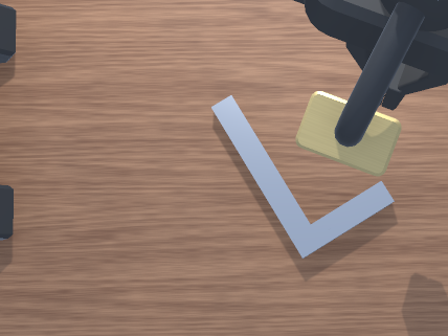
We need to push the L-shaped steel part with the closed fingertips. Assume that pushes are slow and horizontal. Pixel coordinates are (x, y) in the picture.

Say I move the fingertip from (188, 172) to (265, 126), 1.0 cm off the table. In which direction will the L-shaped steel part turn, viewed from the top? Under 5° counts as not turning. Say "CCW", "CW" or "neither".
CW
